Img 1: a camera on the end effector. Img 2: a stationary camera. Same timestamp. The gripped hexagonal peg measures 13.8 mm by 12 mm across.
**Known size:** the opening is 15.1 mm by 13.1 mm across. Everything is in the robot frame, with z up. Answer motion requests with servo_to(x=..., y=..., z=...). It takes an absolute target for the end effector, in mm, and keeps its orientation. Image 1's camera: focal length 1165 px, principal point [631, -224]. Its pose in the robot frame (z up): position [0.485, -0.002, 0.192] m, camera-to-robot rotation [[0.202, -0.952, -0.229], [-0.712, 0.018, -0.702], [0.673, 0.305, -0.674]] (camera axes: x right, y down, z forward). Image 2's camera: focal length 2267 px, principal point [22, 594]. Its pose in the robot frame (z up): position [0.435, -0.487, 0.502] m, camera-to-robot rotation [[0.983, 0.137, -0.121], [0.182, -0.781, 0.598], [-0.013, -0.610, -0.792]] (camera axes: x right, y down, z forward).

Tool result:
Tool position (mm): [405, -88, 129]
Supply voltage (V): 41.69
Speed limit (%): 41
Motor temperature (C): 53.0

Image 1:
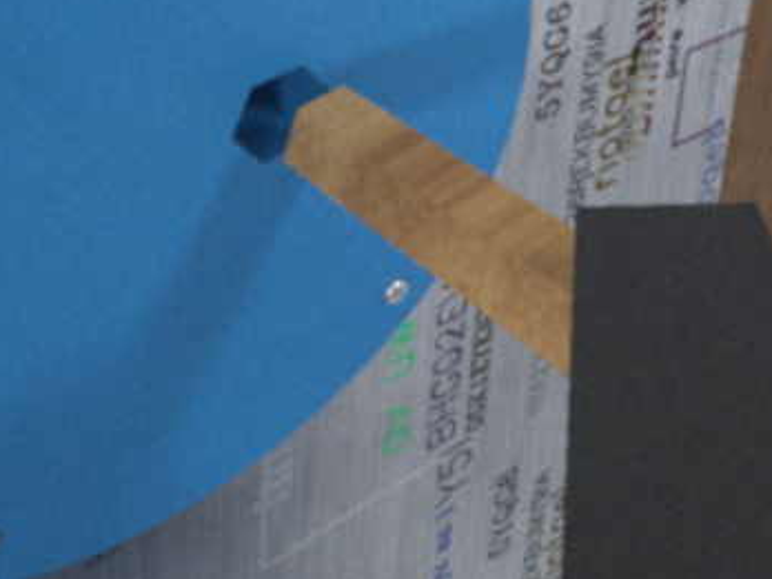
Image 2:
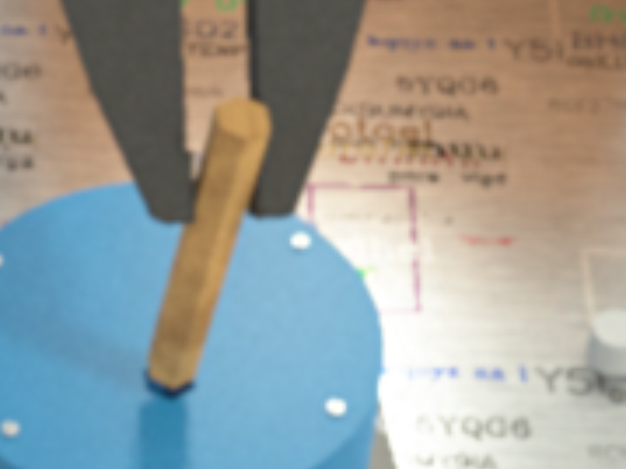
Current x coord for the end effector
405
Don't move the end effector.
servo_to(x=405, y=-88, z=129)
